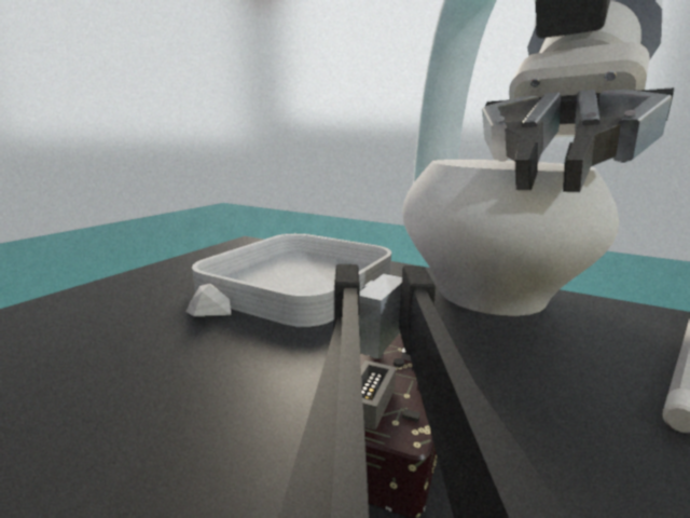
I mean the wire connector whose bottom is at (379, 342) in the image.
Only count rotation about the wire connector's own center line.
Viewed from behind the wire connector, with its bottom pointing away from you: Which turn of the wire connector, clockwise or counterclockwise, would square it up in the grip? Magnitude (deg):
counterclockwise, 27 deg
